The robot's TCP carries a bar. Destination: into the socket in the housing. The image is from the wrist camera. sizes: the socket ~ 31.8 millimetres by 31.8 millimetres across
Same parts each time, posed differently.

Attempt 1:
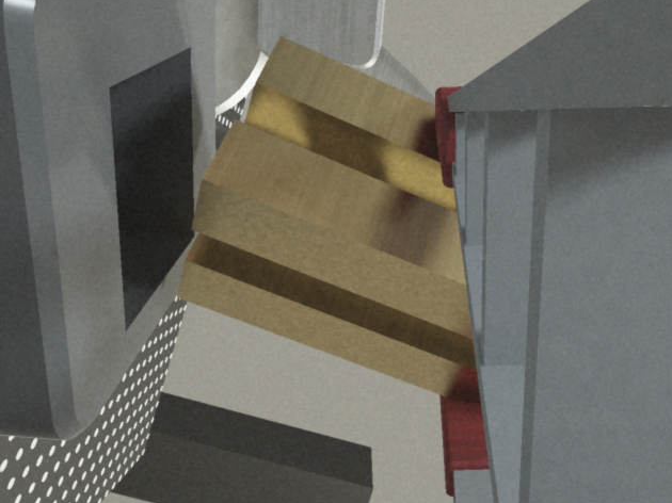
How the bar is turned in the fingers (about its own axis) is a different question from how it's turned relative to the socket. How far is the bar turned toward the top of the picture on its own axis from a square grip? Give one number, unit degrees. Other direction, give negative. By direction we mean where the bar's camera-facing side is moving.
-27.8
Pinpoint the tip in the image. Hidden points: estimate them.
(227, 169)
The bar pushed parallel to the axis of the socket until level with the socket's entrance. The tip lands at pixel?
(173, 163)
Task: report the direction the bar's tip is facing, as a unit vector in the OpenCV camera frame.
[-0.91, -0.37, -0.18]

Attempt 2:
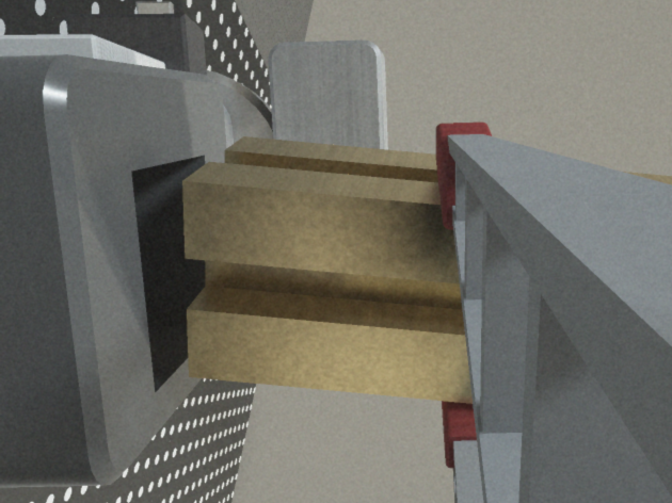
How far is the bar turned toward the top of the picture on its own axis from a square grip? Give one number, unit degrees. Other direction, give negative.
5.0
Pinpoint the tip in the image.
(218, 247)
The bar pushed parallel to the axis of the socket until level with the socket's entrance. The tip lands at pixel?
(181, 248)
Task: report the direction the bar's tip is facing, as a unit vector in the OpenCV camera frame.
[-1.00, -0.09, 0.00]

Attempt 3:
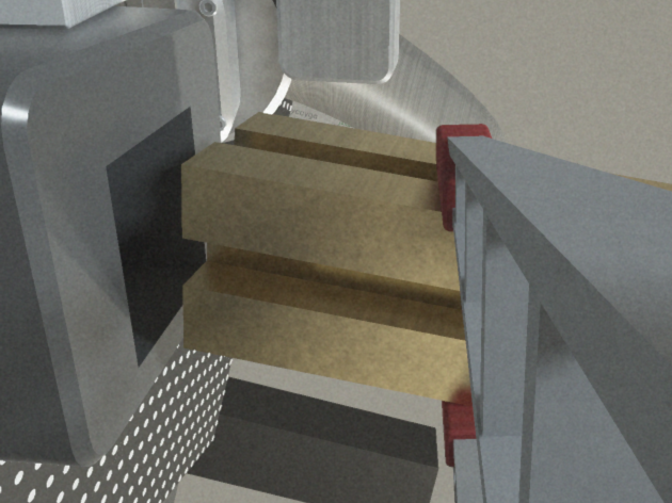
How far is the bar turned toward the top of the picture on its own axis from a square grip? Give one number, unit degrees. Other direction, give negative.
0.7
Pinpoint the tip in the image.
(223, 222)
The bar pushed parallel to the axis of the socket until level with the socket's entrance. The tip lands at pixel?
(173, 219)
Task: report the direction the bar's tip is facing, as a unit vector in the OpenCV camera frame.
[-0.98, -0.18, 0.07]

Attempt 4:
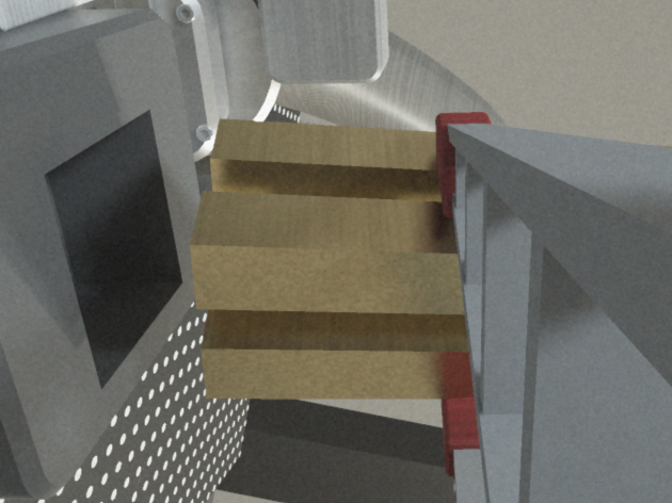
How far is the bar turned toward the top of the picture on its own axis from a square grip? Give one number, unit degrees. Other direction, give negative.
-15.7
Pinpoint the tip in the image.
(212, 256)
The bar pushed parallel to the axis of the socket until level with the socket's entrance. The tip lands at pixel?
(130, 256)
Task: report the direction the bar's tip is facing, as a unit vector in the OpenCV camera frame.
[-0.99, -0.04, -0.16]

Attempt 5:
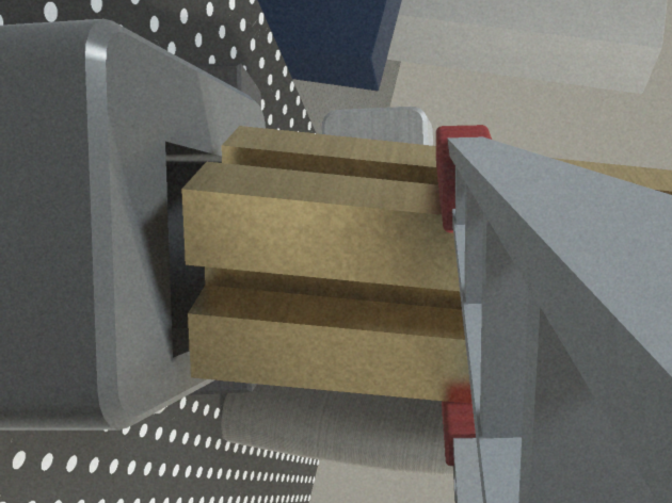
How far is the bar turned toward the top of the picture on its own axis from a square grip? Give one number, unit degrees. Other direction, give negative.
-0.3
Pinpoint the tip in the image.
(216, 243)
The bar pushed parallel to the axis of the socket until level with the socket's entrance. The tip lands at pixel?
(194, 244)
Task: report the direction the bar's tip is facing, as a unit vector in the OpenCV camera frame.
[-0.99, -0.10, -0.03]

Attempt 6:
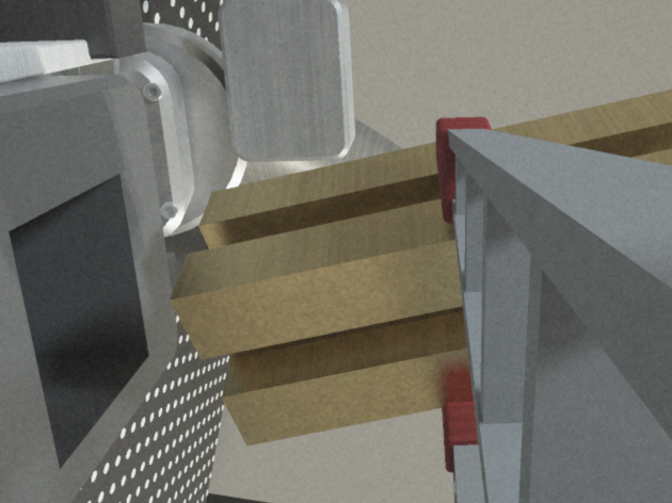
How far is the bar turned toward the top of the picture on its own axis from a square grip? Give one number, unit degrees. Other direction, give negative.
-8.5
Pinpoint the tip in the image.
(228, 314)
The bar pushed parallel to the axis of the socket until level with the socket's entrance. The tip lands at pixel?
(135, 316)
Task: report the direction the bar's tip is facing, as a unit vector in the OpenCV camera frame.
[-0.98, 0.21, 0.07]

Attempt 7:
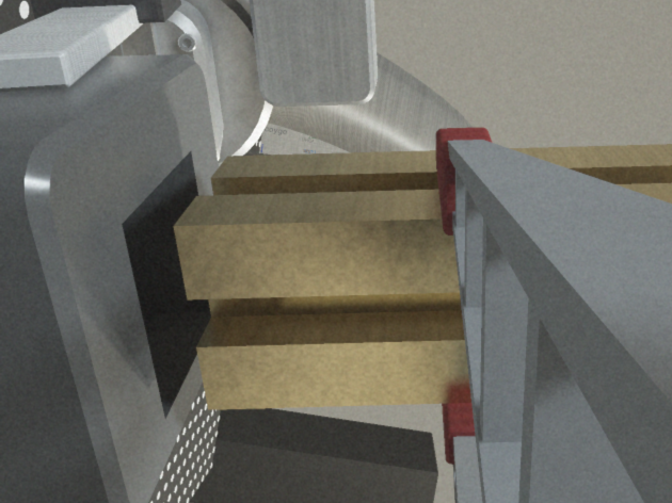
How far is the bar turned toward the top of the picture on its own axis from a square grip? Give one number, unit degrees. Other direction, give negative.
0.0
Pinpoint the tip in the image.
(218, 274)
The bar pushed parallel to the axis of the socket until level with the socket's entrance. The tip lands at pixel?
(179, 275)
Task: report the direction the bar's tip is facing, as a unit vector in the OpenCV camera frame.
[-1.00, 0.03, 0.00]

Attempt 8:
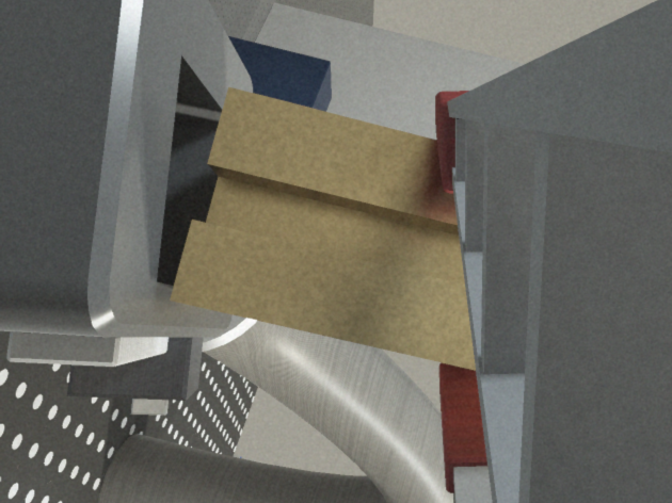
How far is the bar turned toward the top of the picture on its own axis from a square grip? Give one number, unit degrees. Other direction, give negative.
32.2
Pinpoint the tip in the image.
(219, 209)
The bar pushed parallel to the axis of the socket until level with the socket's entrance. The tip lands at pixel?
(195, 207)
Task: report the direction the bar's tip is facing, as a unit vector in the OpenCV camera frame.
[-0.97, -0.23, -0.08]
